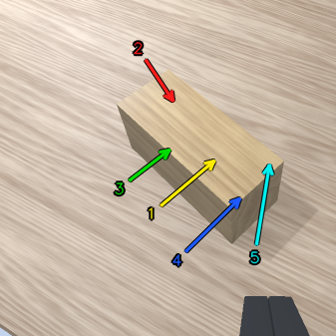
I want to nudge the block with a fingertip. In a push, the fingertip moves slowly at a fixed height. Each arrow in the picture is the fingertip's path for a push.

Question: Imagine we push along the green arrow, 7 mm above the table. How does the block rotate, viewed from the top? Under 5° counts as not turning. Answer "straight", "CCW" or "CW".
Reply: CW
